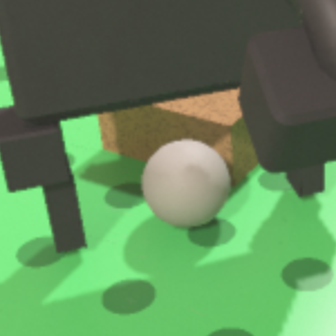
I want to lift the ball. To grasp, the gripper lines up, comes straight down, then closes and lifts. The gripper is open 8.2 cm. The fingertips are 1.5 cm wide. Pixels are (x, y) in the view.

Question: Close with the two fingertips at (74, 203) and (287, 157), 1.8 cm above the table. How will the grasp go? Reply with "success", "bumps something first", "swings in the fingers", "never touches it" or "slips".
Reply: success
